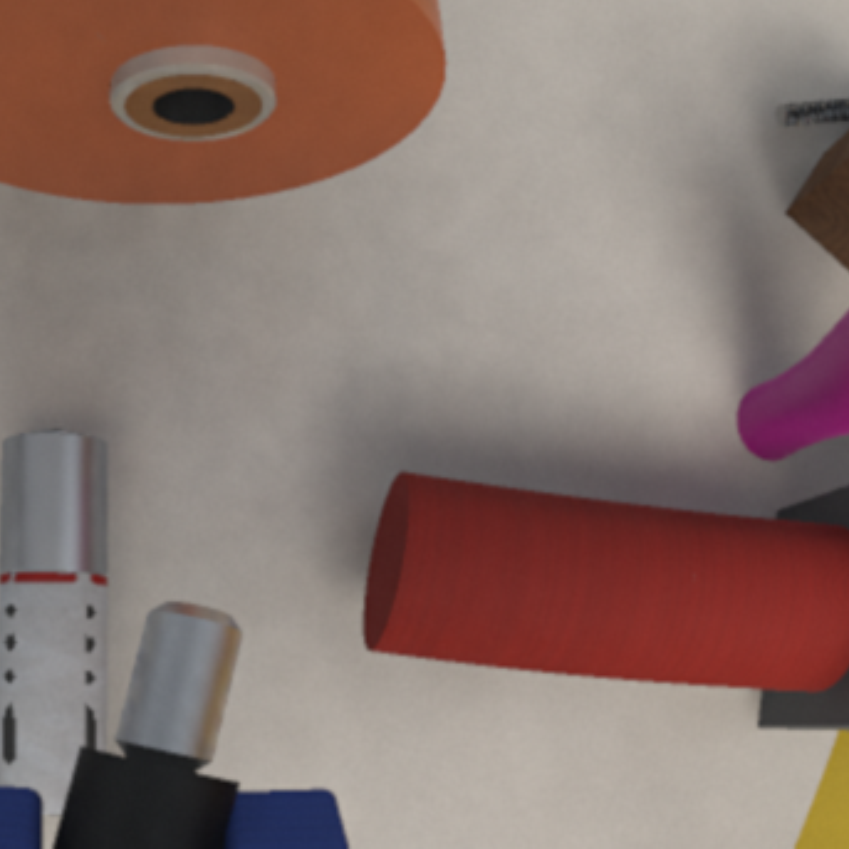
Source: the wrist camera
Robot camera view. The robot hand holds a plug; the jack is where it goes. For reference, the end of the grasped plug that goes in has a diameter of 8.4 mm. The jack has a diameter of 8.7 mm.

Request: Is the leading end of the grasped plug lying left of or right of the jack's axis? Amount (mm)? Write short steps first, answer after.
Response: Tip at (198, 609), jack at (193, 106)
Gap along the axis ≈ 50.8 mm
Pushed straight in, it lands at (198, 84)
Its miss has a component of 5.3 px right
Scale that way ≈ 9.84 px/mm
Offset = 5.3 / 9.84 = 0.5 mm
=> right, 0.5 mm
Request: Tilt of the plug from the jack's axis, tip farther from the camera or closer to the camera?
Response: farther
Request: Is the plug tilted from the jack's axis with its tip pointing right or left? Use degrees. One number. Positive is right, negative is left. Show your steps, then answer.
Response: Tip at (198, 609)
20 mm back along its center line: (142, 831)
If it were straight, that would be at (195, 836)
The difference has a component of 53.0 px left
At about 12.07 px/mm, that's 53.0 / 12.07 = 4.4 mm
Its back end leans asin(4.4 / 20) = 13° that way, so its tip points right
=> 13
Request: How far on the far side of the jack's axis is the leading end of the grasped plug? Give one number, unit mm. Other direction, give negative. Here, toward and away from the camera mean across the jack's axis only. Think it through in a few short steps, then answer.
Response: Tip at (198, 609), jack at (193, 106)
Gap along the axis ≈ 50.8 mm
Pushed straight in, it lands at (198, 84)
Its miss has a component of 22.7 px closer to the camera
Scale that way ≈ 4.54 px/mm
Offset = 22.7 / 4.54 = 5.0 mm
=> -5.0
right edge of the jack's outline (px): (235, 106)
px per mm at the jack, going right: 9.7
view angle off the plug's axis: 82°
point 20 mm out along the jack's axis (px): (194, 291)
